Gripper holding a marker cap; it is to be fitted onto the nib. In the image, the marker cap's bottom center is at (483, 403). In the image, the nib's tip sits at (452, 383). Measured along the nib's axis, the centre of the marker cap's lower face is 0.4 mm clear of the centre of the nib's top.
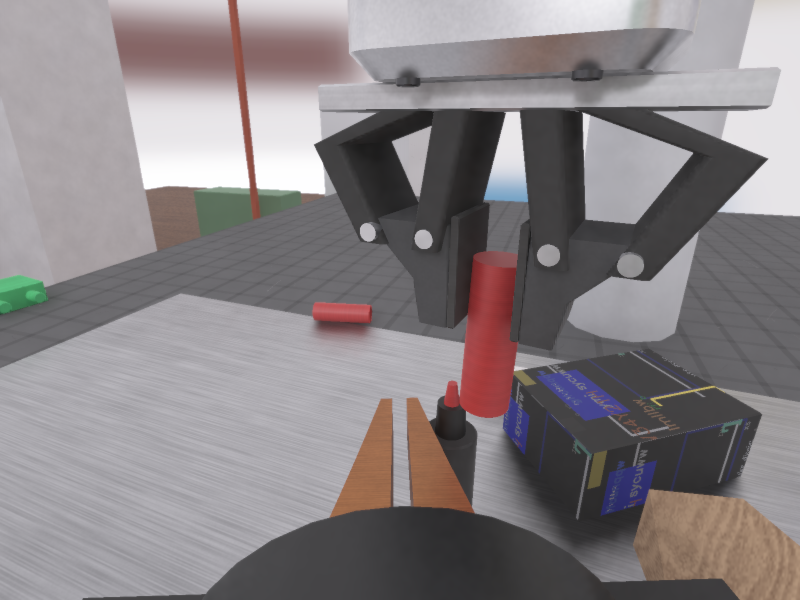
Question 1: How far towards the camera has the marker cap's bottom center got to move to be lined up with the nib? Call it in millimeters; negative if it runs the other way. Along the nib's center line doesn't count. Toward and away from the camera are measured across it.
-10.0
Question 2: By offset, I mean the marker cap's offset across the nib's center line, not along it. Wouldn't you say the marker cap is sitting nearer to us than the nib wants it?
Yes
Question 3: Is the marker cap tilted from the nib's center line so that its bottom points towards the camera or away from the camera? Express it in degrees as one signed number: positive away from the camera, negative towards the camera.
0.4
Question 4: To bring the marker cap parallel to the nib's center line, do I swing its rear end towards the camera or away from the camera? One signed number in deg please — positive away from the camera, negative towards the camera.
0.4
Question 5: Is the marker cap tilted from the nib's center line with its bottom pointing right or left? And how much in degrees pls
Left, 2.0 deg
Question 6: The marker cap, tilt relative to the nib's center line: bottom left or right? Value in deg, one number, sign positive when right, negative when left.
-2.0
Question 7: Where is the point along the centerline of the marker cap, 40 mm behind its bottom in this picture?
(500, 268)
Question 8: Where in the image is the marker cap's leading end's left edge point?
(459, 400)
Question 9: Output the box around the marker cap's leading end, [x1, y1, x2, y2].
[459, 390, 508, 418]
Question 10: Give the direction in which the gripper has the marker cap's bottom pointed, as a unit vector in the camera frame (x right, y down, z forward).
[-0.03, 0.93, 0.38]
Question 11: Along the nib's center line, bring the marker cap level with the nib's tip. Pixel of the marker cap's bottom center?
(483, 404)
